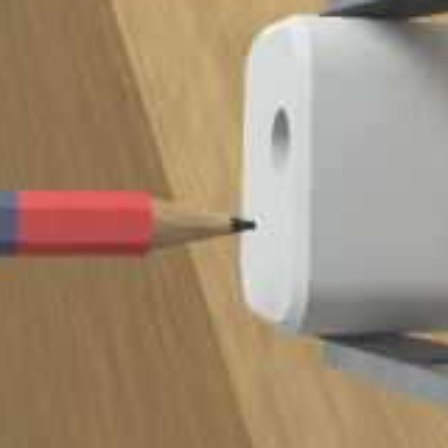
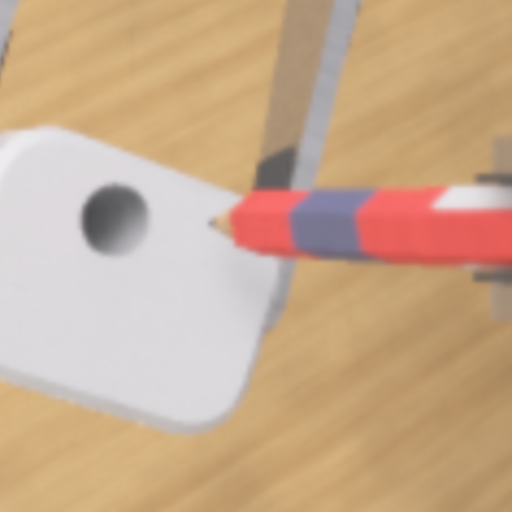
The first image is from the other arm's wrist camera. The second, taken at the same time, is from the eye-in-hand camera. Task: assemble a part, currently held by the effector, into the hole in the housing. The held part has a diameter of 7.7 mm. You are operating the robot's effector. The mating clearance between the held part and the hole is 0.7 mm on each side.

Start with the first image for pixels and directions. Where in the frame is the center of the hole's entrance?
[280, 142]
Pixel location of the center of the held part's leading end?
[255, 225]
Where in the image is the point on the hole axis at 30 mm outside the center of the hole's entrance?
[44, 136]
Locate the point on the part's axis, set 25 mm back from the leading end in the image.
[52, 223]
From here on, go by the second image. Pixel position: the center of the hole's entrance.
[115, 220]
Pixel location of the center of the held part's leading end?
[211, 222]
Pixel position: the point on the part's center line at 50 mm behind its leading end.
[413, 226]
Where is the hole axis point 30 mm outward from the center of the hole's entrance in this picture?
[212, 222]
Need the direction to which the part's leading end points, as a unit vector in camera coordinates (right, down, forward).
[-0.47, 0.07, 0.88]
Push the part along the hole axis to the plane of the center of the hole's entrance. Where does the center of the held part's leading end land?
[199, 222]
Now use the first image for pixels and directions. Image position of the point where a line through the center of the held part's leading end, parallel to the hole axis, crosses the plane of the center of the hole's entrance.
[285, 225]
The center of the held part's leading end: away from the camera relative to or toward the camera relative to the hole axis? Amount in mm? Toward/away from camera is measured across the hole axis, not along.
Toward, 3.2 mm
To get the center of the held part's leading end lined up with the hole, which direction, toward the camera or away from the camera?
Away
